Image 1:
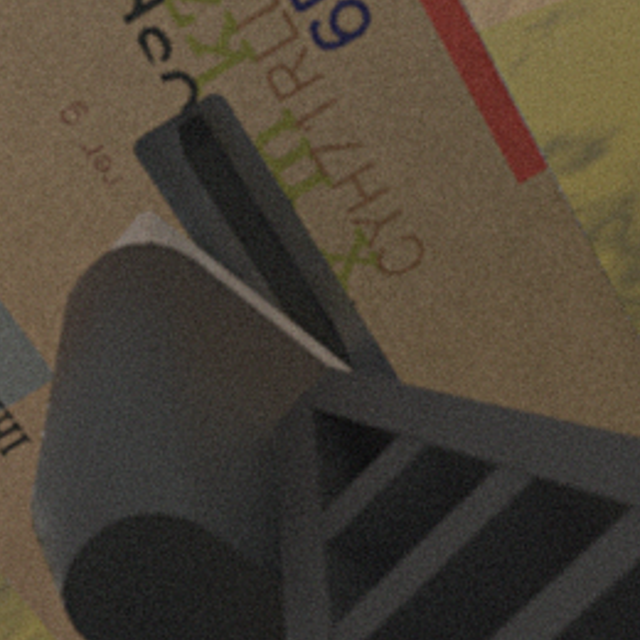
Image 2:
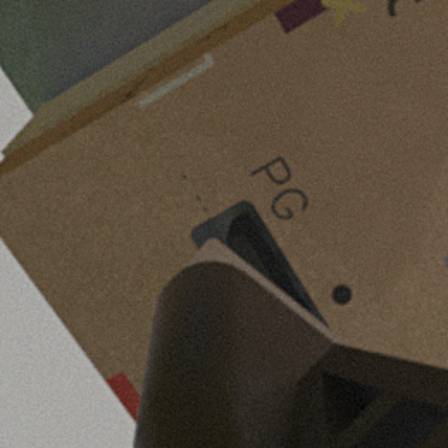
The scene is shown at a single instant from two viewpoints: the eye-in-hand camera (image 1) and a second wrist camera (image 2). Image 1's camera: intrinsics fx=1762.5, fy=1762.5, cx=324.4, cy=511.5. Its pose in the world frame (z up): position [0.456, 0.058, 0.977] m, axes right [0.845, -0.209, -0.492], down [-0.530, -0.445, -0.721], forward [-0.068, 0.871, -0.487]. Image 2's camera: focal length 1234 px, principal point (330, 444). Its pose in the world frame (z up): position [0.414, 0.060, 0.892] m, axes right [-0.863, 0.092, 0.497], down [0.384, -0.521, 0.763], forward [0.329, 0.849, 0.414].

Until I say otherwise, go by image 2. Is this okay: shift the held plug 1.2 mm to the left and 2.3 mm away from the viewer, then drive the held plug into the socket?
No. Swing the held plug's tail end 5° to the left, pivoting on its leading end. Turn it 18° clockwise, as seen from its tail end. Then make that move, and slide it straight in.

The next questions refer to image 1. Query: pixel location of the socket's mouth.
(274, 272)

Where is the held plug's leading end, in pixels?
(268, 363)

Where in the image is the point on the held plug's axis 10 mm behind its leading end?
(274, 434)

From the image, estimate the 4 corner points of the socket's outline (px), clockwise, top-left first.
(127, 144), (219, 87), (407, 389), (322, 438)

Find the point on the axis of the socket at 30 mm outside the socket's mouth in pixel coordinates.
(337, 481)

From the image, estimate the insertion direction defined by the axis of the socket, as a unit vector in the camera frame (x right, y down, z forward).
[-0.14, -0.49, 0.86]

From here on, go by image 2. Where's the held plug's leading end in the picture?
(297, 345)

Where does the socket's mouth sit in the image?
(286, 323)

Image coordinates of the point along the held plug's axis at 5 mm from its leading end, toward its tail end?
(299, 368)

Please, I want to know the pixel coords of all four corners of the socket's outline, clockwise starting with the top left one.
(186, 231), (248, 196), (379, 408), (321, 437)

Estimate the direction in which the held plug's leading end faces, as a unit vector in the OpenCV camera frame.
[-0.06, -0.49, 0.87]

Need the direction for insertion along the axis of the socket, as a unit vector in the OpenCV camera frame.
[0.02, -0.49, 0.87]

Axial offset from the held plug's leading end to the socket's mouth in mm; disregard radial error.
9.9 mm

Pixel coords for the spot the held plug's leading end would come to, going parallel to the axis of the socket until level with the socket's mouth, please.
(301, 303)

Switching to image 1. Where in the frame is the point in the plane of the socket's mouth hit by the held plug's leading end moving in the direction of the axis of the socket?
(252, 303)
